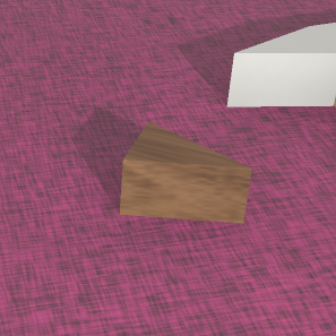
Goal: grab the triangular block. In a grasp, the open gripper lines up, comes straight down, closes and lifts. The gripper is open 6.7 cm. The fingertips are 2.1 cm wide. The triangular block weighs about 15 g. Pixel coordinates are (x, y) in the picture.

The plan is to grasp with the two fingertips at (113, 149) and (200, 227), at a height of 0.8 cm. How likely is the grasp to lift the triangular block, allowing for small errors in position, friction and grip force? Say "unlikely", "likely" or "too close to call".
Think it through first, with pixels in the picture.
Way in: clear.
The fingers overlap it by 2.2 cm from their tips.
Width at the pads: 4.0 cm
Once gripped, the pads press on it about 15° from head-on.
Weight: about 15 g
Center of mass: (171, 176), 0.6 cm horizontally from the middle of where it's gripped
The pads can hold that.
Answer: likely
